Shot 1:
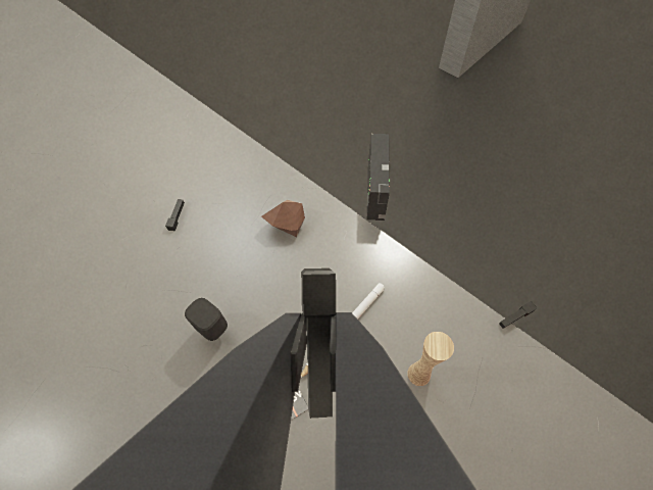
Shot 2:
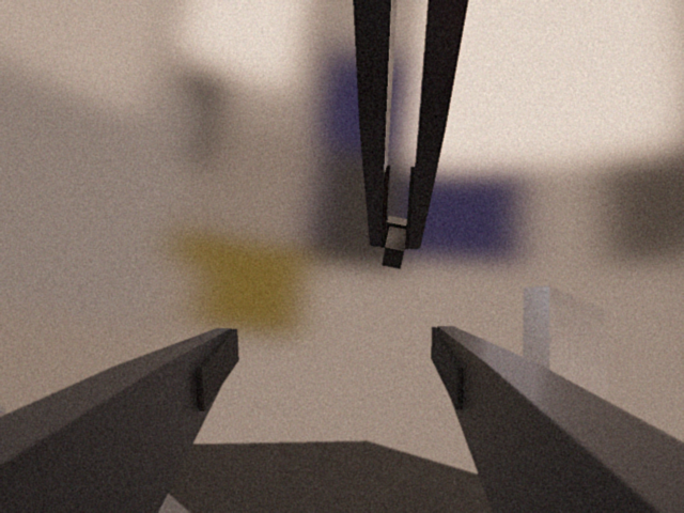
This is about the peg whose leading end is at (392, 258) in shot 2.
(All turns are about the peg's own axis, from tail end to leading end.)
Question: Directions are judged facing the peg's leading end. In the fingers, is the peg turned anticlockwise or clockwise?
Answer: Clockwise
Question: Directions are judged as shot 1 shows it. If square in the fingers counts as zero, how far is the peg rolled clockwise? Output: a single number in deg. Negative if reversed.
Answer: -8
